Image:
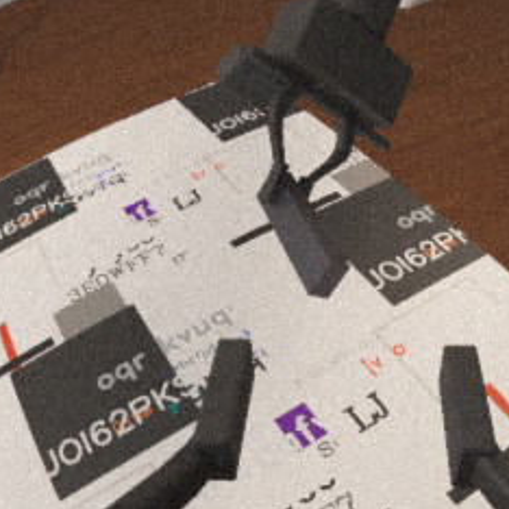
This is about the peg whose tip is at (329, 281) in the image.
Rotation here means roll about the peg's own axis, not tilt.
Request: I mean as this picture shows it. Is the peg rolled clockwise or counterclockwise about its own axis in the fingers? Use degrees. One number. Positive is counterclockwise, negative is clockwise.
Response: 10
